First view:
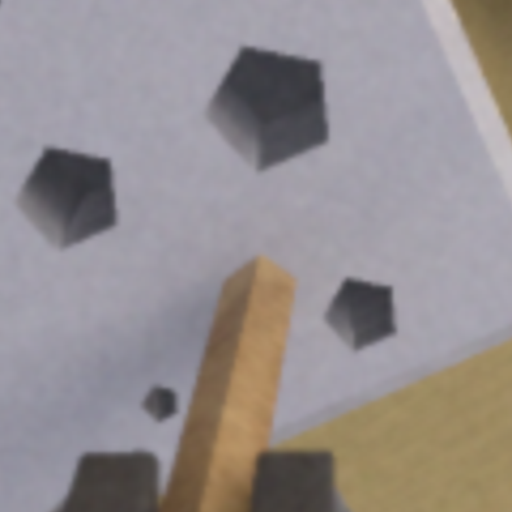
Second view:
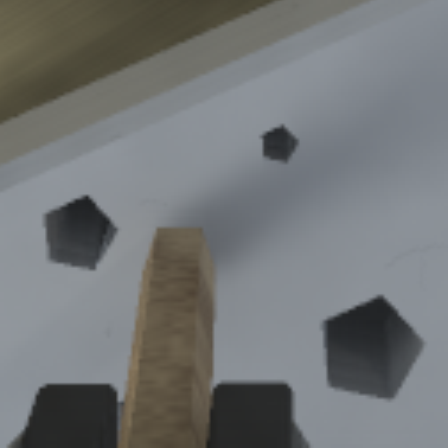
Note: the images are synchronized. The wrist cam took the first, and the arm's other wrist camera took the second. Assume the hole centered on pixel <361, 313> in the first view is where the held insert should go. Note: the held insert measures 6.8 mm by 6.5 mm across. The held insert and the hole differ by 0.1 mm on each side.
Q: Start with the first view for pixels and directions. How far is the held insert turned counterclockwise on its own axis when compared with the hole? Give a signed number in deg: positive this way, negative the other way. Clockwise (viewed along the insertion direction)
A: -24

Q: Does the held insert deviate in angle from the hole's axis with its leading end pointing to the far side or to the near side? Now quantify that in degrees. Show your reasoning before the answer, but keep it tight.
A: Leading end at [260, 291]
30 mm back along its center line: [234, 412]
If it were straight, that would be at [245, 405]
The difference has a component of 6.8 px to the far side
At about 12.67 px/mm, that's 6.8 / 12.67 = 0.5 mm
Its back end leans asin(0.5 / 30) = 1° that way, so its leading end points to the near side
Final answer: 1 degree to the near side

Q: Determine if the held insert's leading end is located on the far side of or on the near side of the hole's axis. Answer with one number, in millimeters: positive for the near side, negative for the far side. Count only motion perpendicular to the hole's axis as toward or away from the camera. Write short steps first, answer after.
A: The first view: leading end at [260, 291], hole at [361, 313]
The second view: leading end at [179, 258], hole at [78, 234]
Let g be the gap along the axis, d the offset away from the first view's camera, and s the offset to the right in the first view
s ≈ -9.5 mm
In the first view it looks -2.3 mm out along the axis: 0.3 g + 0.95 d + 0.07 s = -2.3
In the second view it looks -0.8 mm out along the axis: 0.31 g - 0.91 d + 0.27 s = -0.8
Solving: g = 0.3 mm, d = -1.8 mm
Final answer: 1.8

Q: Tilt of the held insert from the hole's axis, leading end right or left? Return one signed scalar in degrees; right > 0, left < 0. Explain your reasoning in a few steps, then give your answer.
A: Leading end at [260, 291]
30 mm back along its center line: [234, 412]
If it were straight, that would be at [245, 405]
The difference has a component of 11.5 px left
At about 12.68 px/mm, that's 11.5 / 12.68 = 0.9 mm
Its back end leans asin(0.9 / 30) = 2° that way, so its leading end points right
Final answer: 2
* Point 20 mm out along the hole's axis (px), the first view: [363, 388]
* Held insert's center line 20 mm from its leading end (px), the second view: [172, 329]
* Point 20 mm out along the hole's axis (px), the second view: [53, 306]
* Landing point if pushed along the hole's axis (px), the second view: [179, 257]
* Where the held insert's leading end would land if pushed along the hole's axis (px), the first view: [260, 290]

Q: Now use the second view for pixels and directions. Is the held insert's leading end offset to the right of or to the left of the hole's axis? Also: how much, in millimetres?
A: 9.7 mm right
